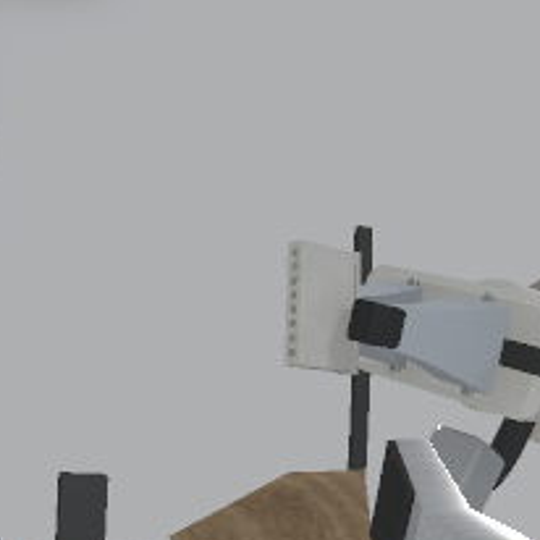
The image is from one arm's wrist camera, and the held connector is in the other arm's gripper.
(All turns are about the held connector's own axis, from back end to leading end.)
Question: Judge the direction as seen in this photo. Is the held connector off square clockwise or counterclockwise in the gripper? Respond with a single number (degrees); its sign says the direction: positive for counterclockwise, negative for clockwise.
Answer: 14
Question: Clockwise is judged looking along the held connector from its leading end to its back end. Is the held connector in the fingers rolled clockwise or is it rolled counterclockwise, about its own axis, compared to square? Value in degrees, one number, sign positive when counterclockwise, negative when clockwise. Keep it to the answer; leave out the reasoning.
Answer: 14
